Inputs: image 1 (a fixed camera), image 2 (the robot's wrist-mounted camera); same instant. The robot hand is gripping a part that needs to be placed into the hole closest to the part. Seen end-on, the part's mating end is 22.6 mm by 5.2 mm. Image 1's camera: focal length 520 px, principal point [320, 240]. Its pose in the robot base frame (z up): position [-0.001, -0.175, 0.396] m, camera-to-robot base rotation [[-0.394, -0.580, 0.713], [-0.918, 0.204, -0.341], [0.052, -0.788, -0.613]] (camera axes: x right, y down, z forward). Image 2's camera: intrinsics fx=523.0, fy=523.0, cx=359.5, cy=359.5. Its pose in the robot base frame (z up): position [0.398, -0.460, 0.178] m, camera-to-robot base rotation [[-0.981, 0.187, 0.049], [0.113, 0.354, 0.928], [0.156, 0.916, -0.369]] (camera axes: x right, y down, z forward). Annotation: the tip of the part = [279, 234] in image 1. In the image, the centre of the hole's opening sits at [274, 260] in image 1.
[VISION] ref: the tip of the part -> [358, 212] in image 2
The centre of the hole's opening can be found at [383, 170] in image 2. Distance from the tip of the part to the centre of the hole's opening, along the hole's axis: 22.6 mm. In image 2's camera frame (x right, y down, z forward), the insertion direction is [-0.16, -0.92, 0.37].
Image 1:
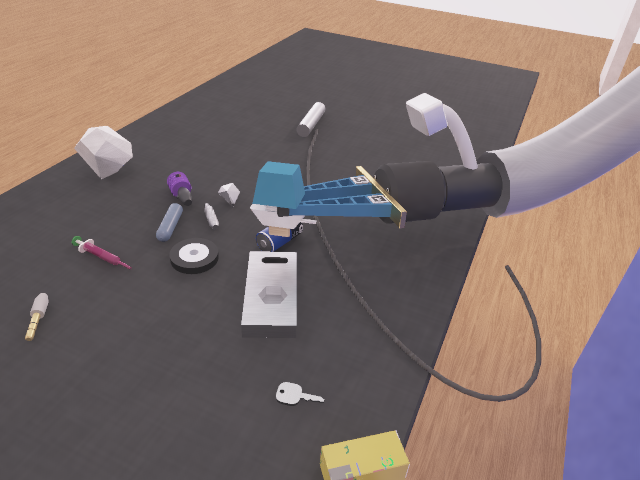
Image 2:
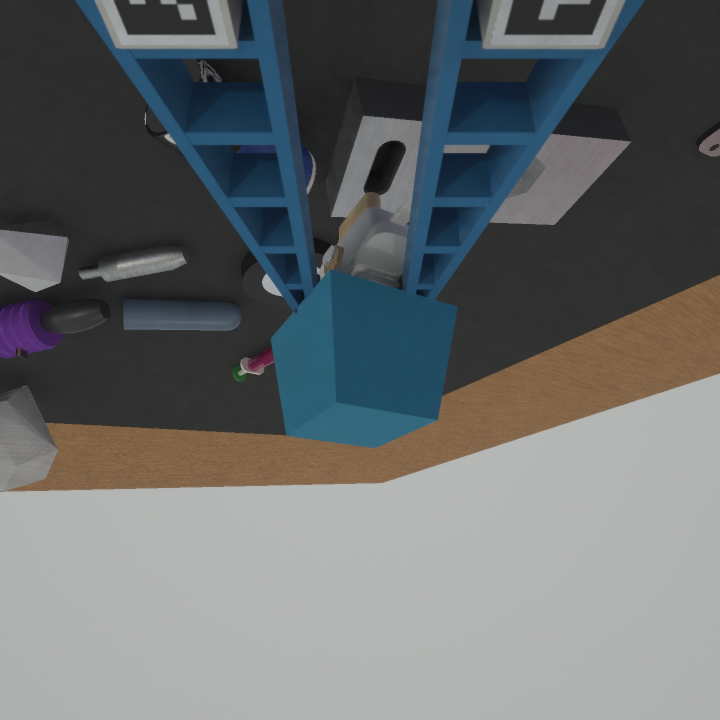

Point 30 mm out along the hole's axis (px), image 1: [274, 237]
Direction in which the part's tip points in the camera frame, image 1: [-0.04, 0.88, 0.48]
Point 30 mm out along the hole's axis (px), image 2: [399, 240]
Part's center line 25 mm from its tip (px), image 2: [358, 278]
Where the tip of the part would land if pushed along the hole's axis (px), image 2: [348, 159]
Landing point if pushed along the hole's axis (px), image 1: [279, 251]
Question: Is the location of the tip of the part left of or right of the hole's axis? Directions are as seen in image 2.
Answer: Left
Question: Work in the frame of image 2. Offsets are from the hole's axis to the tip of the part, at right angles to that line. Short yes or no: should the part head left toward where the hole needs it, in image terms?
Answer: No
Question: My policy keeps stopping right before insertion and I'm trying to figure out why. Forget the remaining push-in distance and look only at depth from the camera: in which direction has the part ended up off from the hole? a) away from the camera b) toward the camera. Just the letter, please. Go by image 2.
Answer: b
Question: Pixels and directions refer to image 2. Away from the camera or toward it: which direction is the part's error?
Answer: Toward the camera.
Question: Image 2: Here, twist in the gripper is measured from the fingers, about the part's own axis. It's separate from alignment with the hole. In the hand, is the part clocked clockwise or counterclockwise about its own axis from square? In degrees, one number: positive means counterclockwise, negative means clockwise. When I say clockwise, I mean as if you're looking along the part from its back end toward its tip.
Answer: -28
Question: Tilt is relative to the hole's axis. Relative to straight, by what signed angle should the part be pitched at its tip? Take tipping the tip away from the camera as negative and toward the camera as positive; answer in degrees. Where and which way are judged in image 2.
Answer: +4°
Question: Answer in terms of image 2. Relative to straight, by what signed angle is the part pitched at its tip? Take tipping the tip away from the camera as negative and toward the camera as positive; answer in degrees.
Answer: -4°
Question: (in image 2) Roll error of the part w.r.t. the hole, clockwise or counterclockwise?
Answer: Clockwise
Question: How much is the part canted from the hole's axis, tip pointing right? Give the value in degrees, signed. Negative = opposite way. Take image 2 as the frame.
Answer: 9
